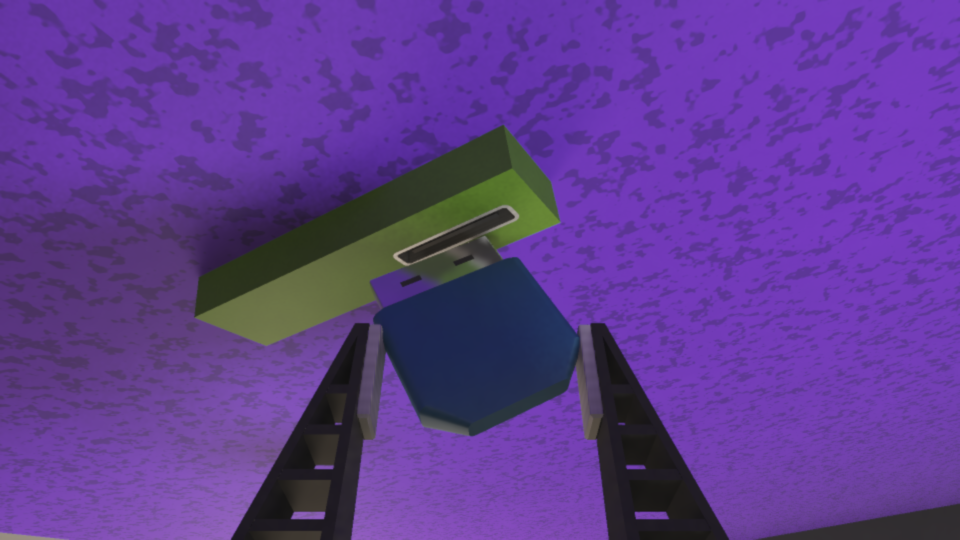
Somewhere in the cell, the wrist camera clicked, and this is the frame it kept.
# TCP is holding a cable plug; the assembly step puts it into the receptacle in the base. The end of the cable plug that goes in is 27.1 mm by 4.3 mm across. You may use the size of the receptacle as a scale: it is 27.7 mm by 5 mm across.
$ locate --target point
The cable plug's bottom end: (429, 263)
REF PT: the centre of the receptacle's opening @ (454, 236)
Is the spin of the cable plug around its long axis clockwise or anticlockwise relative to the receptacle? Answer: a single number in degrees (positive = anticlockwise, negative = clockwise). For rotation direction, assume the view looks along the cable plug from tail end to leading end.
-31
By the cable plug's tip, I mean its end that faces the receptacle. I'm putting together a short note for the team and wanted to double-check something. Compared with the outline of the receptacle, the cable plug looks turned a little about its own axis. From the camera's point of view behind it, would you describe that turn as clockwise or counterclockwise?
Clockwise
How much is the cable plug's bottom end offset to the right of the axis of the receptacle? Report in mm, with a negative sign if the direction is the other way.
-5.9
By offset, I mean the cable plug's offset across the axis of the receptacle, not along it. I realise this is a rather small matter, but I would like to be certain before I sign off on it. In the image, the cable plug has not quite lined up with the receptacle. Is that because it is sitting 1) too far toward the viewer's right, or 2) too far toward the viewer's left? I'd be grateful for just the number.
2
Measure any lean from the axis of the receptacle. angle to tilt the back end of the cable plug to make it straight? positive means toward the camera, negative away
-12°
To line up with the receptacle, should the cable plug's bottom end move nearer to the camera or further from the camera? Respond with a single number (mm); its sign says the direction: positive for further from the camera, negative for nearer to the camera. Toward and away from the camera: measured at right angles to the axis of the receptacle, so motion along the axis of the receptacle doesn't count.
-1.8
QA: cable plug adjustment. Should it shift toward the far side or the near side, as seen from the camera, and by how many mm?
Near side, 1.8 mm
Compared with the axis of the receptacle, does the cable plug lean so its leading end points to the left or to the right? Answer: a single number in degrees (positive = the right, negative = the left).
-20
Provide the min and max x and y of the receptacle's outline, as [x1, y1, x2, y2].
[395, 206, 516, 264]
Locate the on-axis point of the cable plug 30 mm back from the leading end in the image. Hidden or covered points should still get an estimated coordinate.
(495, 367)
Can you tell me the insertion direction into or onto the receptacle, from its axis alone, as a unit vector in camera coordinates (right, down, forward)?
[-0.13, -0.85, 0.51]
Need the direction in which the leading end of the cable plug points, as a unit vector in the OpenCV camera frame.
[-0.45, -0.65, 0.62]
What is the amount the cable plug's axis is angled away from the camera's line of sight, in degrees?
49°
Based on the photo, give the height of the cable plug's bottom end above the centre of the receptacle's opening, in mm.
4.9 mm
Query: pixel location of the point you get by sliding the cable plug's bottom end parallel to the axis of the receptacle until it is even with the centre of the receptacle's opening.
(428, 244)
